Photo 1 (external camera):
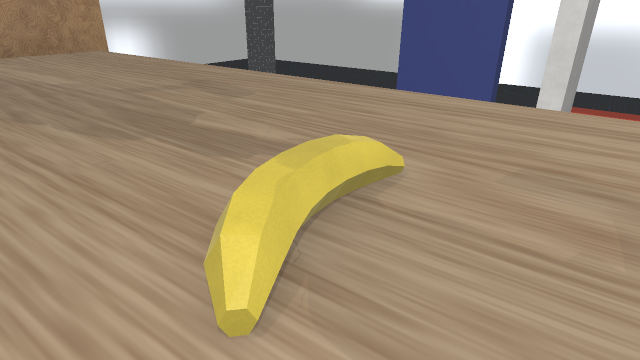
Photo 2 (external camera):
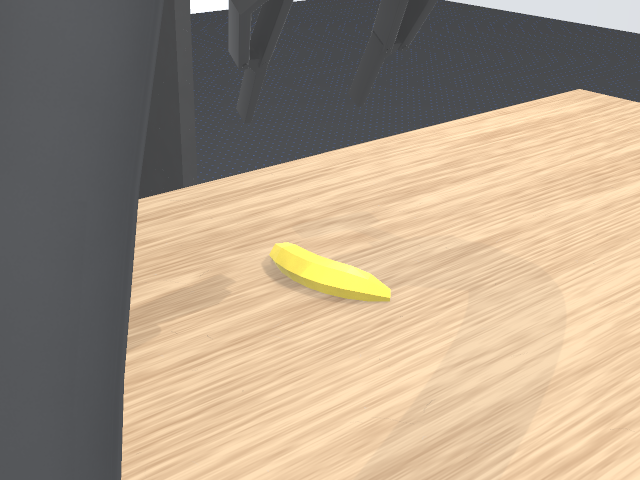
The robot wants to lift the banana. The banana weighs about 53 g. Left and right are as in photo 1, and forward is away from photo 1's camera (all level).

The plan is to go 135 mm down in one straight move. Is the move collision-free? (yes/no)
yes
